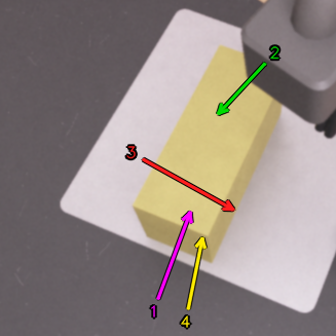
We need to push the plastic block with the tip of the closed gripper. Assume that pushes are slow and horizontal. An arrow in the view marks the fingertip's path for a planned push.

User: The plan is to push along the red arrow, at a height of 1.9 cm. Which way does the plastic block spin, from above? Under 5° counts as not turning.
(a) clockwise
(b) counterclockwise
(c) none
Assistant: b
